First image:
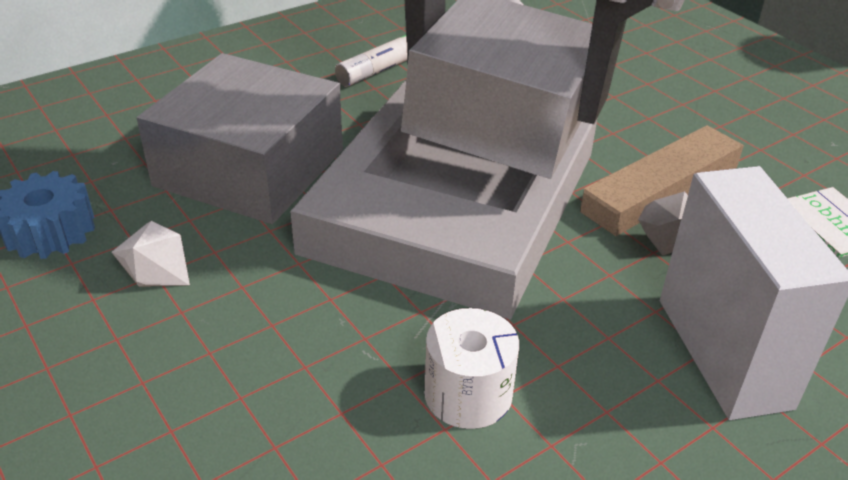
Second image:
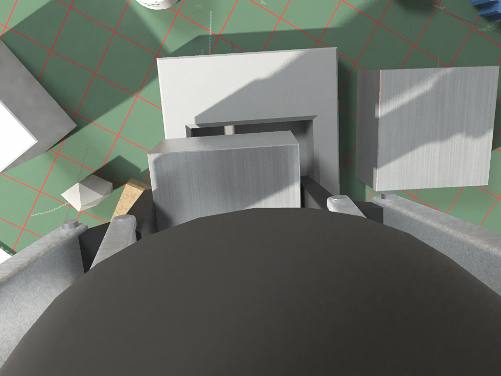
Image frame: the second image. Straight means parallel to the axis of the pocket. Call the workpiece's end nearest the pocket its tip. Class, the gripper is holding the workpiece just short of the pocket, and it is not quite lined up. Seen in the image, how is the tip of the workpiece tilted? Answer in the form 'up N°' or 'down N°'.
up 2°

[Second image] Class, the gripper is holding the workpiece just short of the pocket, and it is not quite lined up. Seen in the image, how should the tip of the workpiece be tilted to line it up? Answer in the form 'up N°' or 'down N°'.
down 2°

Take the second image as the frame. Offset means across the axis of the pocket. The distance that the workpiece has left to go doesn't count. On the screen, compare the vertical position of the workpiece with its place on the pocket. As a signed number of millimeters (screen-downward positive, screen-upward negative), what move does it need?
-1.1 mm

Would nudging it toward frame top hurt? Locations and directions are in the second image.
No

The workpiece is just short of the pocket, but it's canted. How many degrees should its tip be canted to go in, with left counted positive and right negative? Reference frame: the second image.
+4°

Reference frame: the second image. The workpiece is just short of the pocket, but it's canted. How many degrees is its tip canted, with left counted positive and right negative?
-4°

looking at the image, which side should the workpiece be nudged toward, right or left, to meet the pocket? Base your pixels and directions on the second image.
right

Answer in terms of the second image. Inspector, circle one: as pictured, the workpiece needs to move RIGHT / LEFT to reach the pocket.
Right
